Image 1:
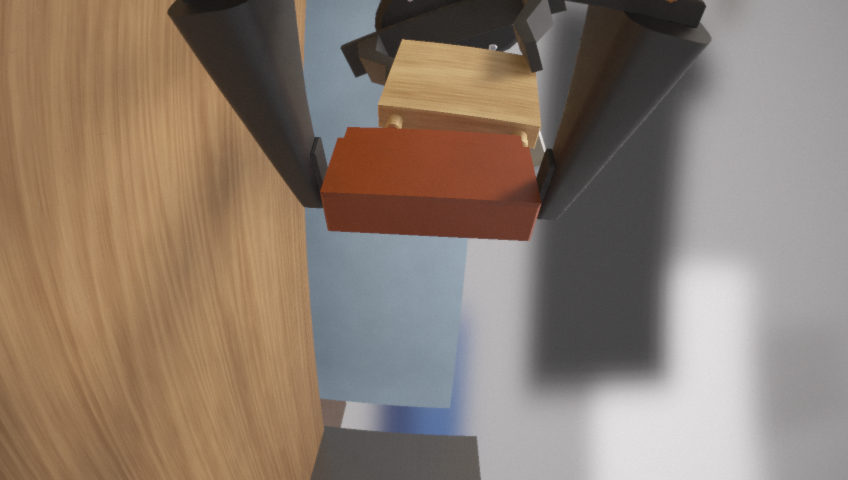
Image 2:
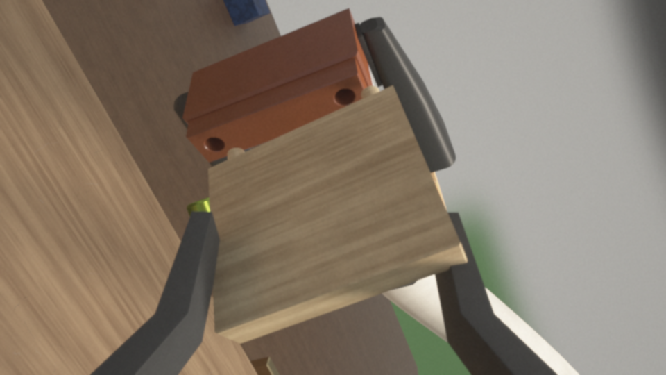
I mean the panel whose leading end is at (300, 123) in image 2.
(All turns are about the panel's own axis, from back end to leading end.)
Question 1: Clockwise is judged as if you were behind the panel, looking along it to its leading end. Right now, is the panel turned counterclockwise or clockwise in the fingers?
Counterclockwise
